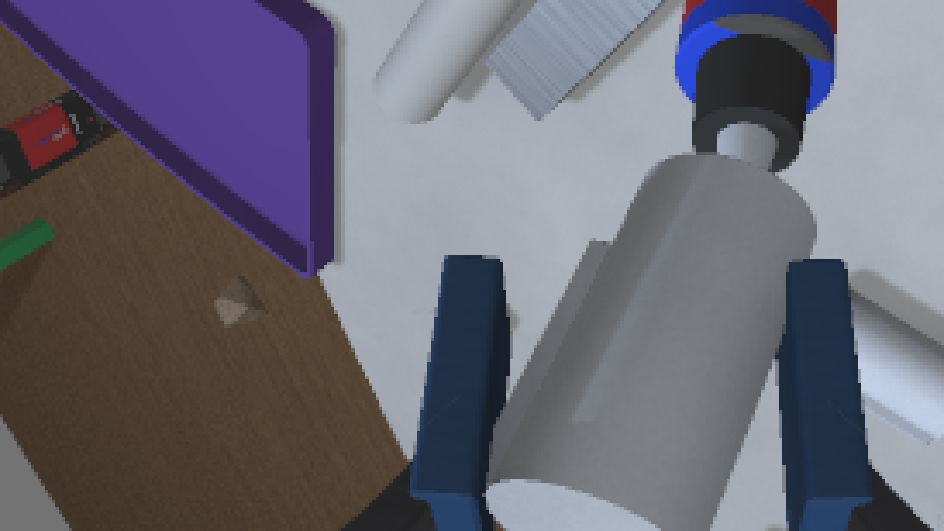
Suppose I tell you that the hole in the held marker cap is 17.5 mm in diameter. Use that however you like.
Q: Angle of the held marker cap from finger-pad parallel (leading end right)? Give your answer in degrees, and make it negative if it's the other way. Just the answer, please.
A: 19

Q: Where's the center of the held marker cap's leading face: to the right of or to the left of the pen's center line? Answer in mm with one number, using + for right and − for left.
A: -1.2

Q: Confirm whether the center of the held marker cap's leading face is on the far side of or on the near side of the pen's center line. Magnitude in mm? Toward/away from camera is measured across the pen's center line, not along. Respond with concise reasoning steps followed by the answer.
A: Leading end at [728, 212], pen at [740, 191]
Gap along the axis ≈ 12.9 mm
Pushed straight on, it lands at [738, 130]
Its miss has a component of 60.6 px to the near side
Scale that way ≈ 5.19 px/mm
Offset = 60.6 / 5.19 = 11.7 mm
So: near side, 11.7 mm

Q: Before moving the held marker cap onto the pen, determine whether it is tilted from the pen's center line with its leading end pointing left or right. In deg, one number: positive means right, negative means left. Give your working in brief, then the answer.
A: Leading end at [728, 212]
30 mm back along its center line: [635, 430]
If it were straight, that would be at [697, 441]
The difference has a component of 63.1 px left
At about 10.26 px/mm, that's 63.1 / 10.26 = 6.2 mm
Its tail end leans asin(6.2 / 30) = 12° that way, so its leading end points right
So: 12
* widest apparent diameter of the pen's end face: 38 px
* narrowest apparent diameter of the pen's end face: 23 px
